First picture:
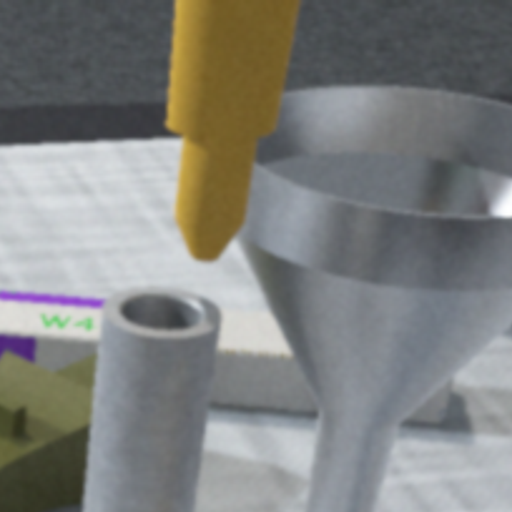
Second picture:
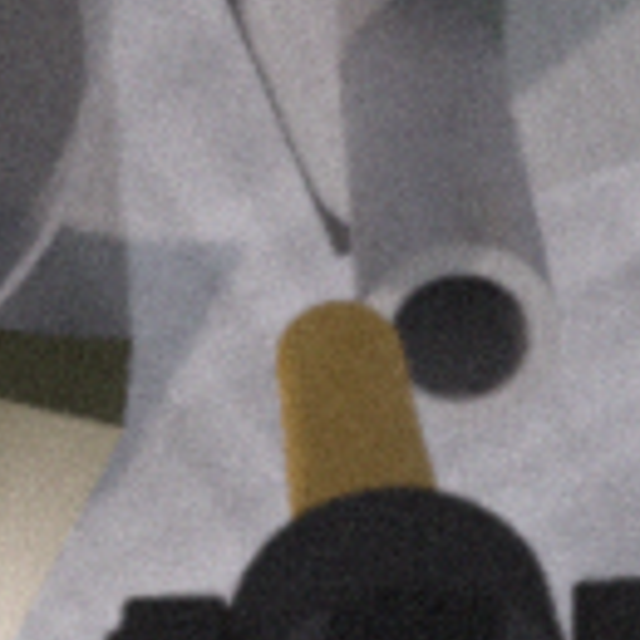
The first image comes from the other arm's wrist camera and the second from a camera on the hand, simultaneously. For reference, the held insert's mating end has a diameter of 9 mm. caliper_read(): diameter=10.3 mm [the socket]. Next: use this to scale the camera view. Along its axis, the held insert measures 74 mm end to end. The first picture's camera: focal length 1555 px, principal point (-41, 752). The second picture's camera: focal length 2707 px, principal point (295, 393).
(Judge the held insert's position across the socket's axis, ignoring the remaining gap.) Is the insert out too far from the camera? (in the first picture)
Yes

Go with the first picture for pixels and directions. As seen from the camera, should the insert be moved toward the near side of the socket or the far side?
near

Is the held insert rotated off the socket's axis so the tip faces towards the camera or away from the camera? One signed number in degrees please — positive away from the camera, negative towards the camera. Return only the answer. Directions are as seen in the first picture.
+3

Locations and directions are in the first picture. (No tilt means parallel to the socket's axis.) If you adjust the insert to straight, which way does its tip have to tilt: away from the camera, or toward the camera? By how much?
Toward the camera, 3 degrees
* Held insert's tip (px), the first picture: (204, 255)
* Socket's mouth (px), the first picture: (162, 311)
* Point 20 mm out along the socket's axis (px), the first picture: (181, 150)
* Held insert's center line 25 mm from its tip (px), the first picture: (231, 53)
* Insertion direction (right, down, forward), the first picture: [-0.03, 0.76, 0.65]
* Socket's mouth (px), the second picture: (459, 337)
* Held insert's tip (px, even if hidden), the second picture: (332, 326)
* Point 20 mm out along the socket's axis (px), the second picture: (479, 469)
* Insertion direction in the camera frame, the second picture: [-0.01, -0.46, 0.89]
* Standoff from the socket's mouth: 4.1 mm
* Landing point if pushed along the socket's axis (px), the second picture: (331, 301)
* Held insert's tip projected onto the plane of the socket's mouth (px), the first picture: (200, 286)
